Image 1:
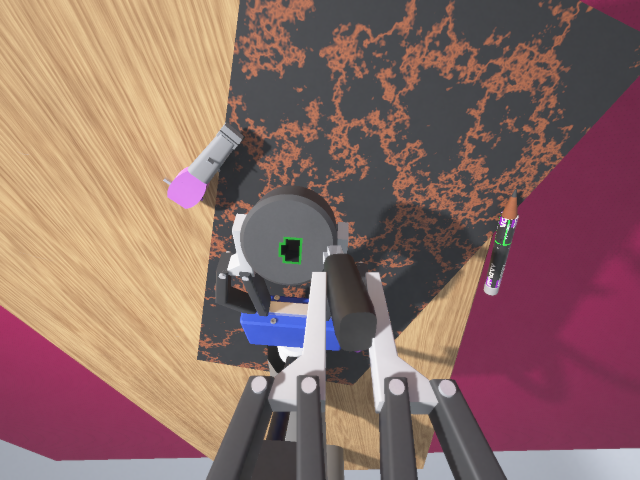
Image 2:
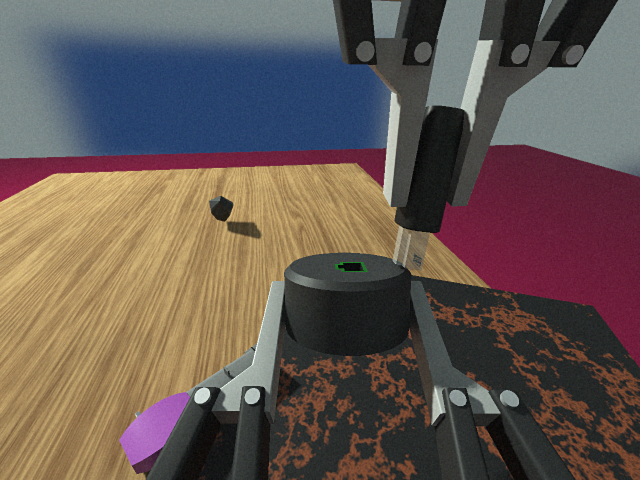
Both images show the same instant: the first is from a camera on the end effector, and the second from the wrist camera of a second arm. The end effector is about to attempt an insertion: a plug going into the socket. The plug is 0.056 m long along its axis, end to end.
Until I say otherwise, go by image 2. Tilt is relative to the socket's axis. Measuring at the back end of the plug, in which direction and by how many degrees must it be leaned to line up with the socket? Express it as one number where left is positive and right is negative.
+8°
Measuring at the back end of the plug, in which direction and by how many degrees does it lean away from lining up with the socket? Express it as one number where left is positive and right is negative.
-8°
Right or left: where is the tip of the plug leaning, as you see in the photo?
left
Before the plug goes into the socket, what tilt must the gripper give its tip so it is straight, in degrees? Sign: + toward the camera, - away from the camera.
+2°
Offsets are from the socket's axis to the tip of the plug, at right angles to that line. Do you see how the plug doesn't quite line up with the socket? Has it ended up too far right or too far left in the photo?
It's ended up too far right.
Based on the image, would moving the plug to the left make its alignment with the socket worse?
No
